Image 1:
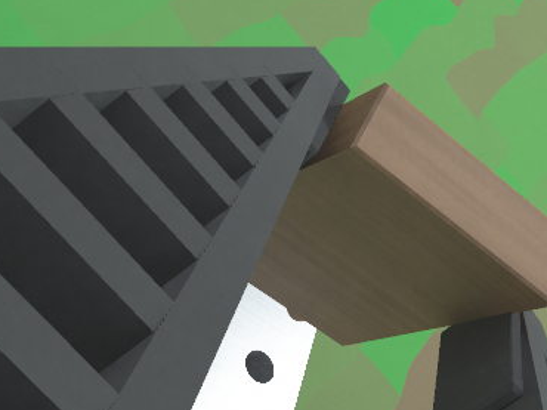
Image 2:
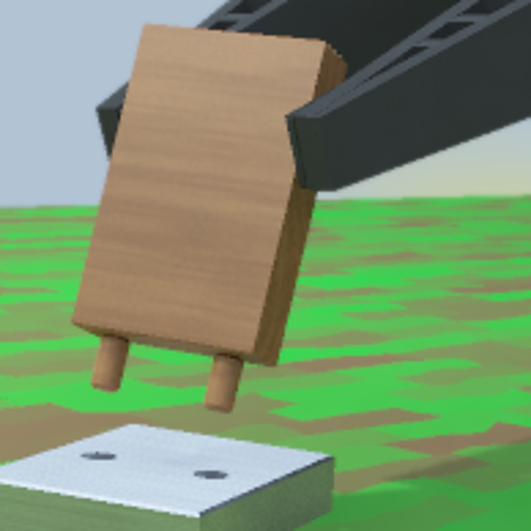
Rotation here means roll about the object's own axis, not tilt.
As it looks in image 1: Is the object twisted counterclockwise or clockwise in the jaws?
counterclockwise
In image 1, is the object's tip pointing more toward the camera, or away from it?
away
